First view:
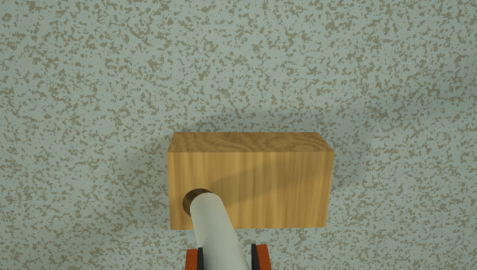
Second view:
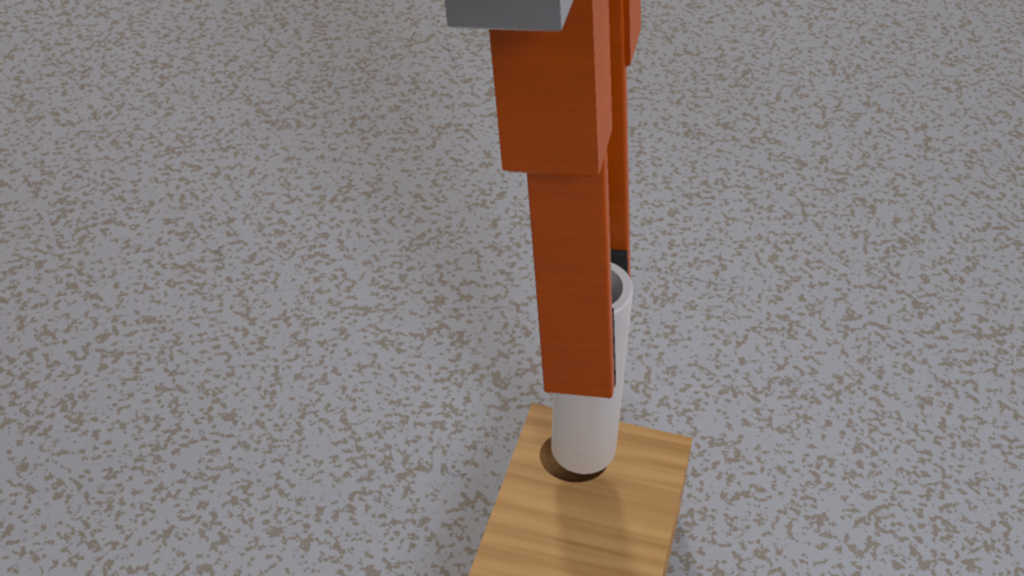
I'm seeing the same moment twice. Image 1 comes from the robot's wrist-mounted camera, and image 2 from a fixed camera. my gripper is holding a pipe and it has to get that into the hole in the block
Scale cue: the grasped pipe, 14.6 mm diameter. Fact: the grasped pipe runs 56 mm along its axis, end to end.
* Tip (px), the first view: x=206, y=207
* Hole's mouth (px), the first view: x=200, y=203
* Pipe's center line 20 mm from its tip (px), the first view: x=214, y=233
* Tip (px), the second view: x=583, y=446
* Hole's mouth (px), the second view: x=574, y=456
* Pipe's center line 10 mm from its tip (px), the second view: x=585, y=421
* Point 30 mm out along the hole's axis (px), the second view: x=582, y=361
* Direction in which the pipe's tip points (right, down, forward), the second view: [0.00, 0.64, 0.77]
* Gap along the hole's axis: 0.8 cm
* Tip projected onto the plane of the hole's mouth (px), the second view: x=581, y=468
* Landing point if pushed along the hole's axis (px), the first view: x=207, y=199

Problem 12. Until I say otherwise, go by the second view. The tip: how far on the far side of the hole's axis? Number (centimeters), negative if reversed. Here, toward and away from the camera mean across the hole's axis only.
-0.4

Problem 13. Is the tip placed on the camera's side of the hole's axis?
Yes

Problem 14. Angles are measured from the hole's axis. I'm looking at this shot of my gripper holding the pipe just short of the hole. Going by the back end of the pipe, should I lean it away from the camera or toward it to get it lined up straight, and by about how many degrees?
Away from the camera, 10.4°

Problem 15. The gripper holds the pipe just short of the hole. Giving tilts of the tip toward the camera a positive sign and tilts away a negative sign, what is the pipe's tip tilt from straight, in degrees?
-10.4°
